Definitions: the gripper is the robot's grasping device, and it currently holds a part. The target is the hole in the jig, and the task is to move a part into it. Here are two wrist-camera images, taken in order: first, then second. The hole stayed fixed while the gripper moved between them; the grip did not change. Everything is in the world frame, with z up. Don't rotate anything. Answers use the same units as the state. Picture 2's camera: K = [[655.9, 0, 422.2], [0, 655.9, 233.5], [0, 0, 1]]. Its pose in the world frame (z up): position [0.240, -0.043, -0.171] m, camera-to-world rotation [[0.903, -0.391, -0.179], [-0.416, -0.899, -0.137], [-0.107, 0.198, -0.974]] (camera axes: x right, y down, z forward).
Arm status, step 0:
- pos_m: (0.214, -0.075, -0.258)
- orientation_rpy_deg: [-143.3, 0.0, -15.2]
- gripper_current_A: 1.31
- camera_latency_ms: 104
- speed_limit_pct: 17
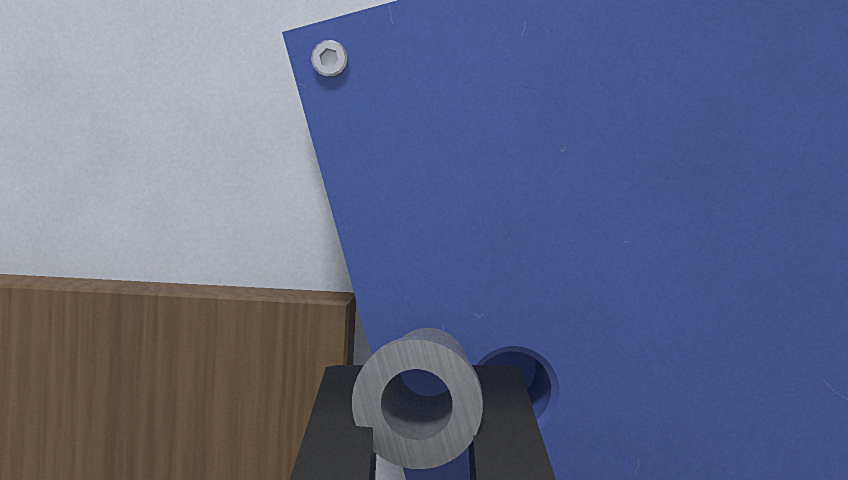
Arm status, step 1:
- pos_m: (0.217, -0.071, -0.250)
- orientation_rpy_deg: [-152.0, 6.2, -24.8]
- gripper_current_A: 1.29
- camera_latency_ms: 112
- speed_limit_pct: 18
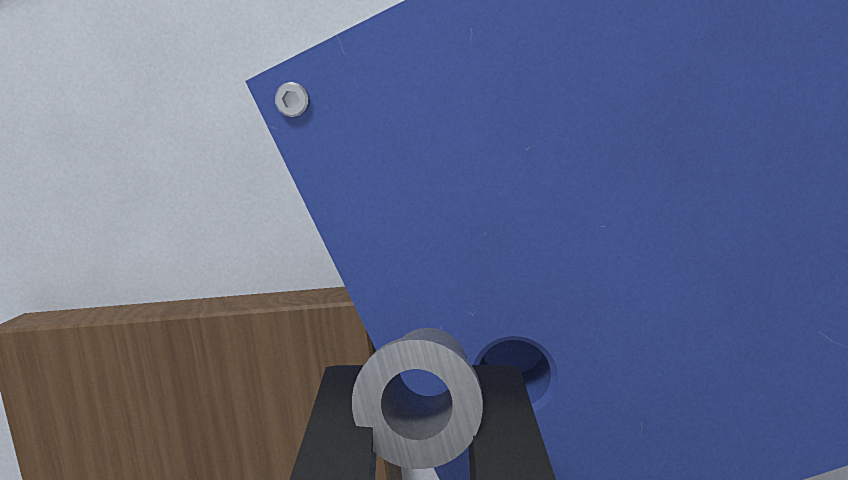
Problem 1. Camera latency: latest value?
112 ms

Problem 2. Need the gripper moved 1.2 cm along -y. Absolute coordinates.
(0.217, -0.083, -0.250)

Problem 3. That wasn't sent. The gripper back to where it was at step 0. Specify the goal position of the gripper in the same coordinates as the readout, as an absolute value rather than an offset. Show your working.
Now at (0.217, -0.071, -0.250)
Move by (-0.003, -0.004, -0.008)
x: 0.217 - 0.003 = 0.214
y: -0.071 - 0.004 = -0.075
z: -0.250 - 0.008 = -0.258
Final answer: (0.214, -0.075, -0.258)
